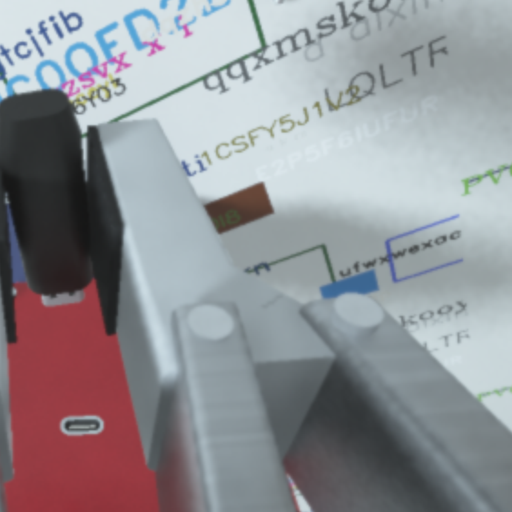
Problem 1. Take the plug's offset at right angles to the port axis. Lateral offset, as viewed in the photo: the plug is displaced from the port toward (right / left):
Left
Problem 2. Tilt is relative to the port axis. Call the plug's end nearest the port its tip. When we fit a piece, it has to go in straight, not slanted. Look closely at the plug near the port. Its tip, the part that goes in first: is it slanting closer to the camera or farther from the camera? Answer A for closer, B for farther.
B
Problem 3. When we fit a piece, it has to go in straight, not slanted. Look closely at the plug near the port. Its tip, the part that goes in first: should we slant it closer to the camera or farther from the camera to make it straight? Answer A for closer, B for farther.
A
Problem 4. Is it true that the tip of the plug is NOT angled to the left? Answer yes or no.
yes
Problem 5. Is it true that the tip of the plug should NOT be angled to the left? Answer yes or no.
no
